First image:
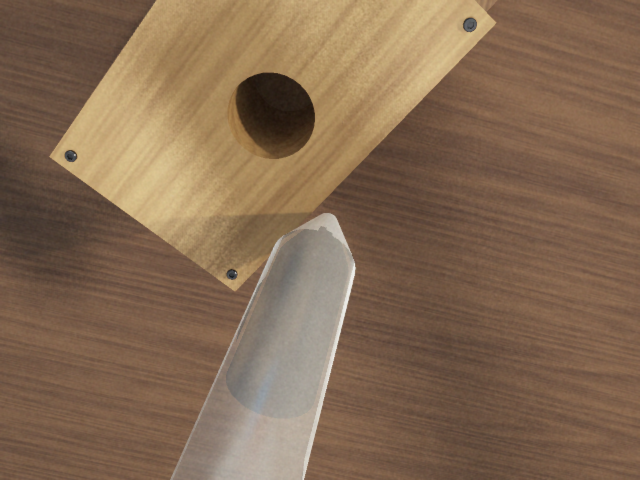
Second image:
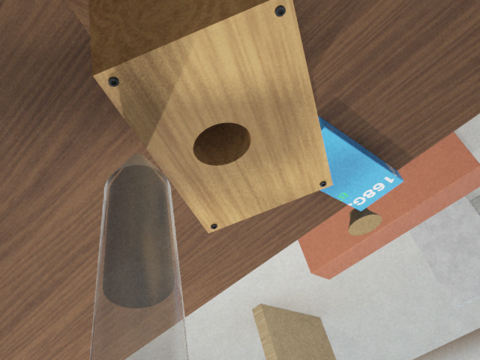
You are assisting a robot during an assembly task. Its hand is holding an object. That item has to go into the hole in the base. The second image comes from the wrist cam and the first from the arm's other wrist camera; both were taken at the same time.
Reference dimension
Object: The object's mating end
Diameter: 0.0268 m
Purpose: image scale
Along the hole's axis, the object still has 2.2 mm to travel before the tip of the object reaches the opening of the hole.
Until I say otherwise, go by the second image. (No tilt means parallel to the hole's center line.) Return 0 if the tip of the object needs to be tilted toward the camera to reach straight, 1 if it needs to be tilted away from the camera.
0
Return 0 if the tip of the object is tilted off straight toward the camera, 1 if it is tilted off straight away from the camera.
1
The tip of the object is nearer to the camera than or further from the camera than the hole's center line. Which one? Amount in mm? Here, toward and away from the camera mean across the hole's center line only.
nearer, 5 mm
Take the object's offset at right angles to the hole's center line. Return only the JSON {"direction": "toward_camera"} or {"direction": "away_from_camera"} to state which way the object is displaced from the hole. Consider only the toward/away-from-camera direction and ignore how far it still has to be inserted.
{"direction": "toward_camera"}
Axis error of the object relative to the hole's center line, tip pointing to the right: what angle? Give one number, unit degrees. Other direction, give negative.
2
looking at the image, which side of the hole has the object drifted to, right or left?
left
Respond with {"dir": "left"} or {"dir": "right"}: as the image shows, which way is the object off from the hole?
{"dir": "left"}
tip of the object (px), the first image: (327, 220)
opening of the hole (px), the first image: (271, 117)
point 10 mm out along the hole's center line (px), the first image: (267, 126)
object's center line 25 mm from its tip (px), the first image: (312, 265)
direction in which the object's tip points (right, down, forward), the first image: [0.20, -0.59, 0.78]
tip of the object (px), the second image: (137, 159)
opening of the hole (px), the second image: (222, 145)
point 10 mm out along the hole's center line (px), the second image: (227, 160)
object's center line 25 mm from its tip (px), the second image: (138, 193)
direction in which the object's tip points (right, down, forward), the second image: [-0.19, -0.59, 0.78]
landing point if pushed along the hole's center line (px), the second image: (137, 155)
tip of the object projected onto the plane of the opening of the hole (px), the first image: (328, 218)
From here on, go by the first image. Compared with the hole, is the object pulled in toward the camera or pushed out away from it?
Pushed out
